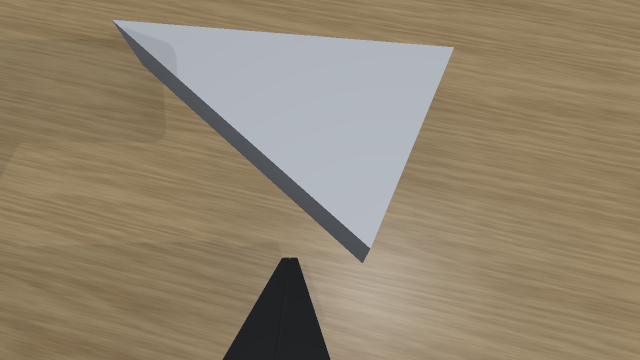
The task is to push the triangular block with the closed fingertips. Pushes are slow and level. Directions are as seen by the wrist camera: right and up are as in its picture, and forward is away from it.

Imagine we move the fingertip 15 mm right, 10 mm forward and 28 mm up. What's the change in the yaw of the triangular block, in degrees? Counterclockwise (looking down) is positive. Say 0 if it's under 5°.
15
